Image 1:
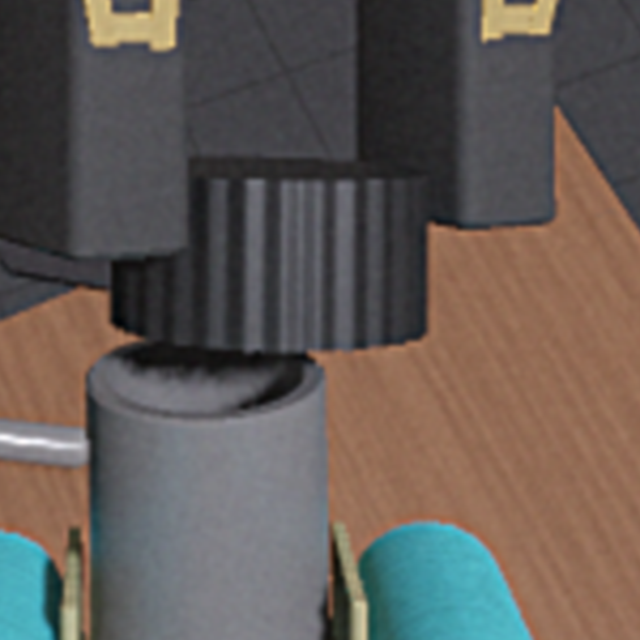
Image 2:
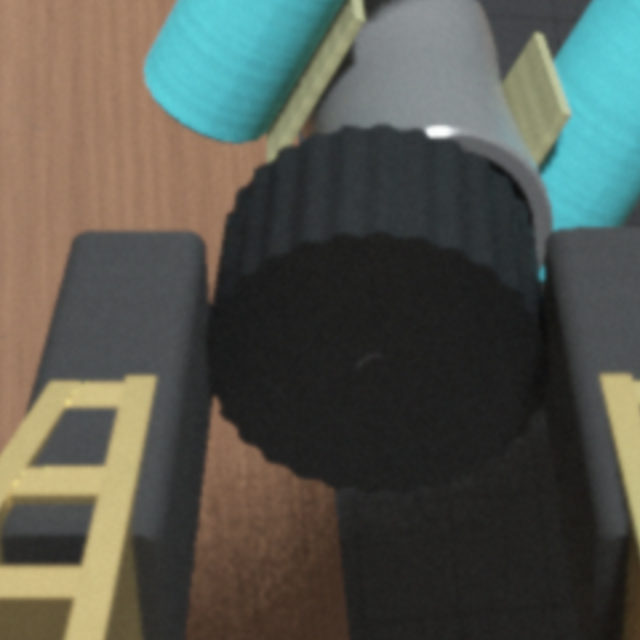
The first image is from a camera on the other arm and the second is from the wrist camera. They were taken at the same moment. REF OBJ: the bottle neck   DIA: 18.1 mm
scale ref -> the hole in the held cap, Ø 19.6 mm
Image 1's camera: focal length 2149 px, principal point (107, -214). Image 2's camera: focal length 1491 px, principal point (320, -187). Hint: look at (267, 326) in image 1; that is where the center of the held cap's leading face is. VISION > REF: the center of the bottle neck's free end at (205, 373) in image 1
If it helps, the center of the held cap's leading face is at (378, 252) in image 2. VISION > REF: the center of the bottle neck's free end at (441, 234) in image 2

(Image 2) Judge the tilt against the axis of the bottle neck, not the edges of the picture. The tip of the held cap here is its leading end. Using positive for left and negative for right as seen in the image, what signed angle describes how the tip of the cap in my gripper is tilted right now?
-9.8°

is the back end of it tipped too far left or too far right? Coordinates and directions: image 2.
left

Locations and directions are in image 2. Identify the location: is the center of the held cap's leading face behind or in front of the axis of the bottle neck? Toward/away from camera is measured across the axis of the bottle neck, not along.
In front

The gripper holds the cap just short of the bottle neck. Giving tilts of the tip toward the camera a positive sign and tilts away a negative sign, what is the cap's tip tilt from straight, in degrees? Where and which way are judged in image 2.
+7.6°

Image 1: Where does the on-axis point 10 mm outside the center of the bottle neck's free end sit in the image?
(202, 243)

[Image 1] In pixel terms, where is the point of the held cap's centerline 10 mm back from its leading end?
(269, 192)

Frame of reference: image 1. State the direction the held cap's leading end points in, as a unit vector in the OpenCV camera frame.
[-0.02, 0.99, -0.10]

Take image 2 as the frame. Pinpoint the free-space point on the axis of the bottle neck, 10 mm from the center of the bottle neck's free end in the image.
(463, 307)

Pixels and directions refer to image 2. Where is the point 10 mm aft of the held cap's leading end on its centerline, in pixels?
(376, 349)

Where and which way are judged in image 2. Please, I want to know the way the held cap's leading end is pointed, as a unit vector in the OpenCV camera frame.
[0.05, -0.41, 0.91]

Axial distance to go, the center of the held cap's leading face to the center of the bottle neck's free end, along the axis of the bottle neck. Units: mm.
2.7 mm

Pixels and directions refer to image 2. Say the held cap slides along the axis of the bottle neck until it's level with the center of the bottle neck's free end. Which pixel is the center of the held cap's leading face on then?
(374, 234)

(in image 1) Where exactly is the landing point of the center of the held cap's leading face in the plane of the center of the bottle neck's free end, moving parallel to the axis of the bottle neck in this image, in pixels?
(268, 360)

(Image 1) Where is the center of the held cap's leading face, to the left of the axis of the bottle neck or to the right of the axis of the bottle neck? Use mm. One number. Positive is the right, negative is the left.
4.7
